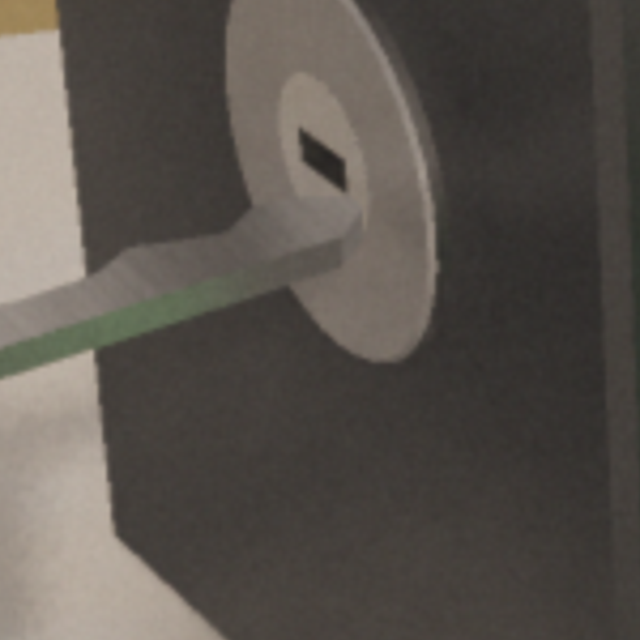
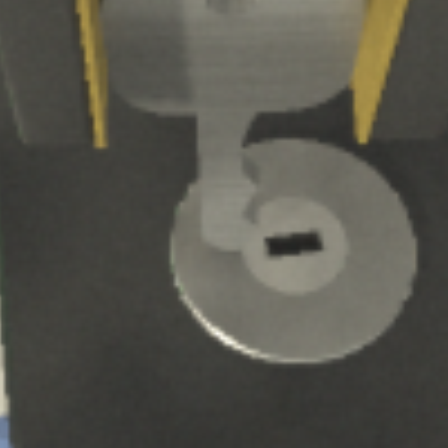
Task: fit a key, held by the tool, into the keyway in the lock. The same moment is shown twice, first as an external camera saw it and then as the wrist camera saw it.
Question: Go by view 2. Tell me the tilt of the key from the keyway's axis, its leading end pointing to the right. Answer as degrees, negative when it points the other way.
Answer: +3
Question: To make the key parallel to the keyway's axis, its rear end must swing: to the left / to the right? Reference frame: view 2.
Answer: Right
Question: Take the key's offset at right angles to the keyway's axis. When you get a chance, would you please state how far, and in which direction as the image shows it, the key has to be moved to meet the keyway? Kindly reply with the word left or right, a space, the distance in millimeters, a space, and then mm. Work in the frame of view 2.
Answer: right 7.2 mm
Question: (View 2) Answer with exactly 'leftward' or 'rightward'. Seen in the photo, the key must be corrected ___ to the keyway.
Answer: rightward
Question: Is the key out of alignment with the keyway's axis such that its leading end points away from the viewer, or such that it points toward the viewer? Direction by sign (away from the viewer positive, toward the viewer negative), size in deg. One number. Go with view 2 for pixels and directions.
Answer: +1
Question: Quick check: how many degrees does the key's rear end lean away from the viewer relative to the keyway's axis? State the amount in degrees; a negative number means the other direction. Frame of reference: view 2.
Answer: -1
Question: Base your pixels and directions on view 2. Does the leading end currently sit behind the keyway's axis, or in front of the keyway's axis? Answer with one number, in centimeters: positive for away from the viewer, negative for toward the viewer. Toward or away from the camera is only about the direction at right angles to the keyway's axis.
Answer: -0.17
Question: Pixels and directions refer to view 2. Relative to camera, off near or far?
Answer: Near
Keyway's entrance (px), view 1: (323, 160)
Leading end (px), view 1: (355, 216)
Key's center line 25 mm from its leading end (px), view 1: (16, 326)
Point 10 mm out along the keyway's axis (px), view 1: (190, 199)
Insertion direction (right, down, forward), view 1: [0.81, -0.29, 0.51]
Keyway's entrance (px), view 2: (293, 244)
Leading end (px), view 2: (230, 240)
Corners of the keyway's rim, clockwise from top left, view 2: (263, 237), (319, 230), (324, 251), (268, 258)
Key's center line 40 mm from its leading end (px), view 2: (231, 35)
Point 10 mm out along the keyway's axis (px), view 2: (303, 205)
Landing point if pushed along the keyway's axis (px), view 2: (230, 247)
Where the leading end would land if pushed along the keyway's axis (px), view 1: (378, 210)
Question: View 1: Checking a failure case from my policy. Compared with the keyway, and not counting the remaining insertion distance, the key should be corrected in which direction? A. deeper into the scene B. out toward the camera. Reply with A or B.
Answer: A
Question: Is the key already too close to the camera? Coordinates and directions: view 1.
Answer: Yes
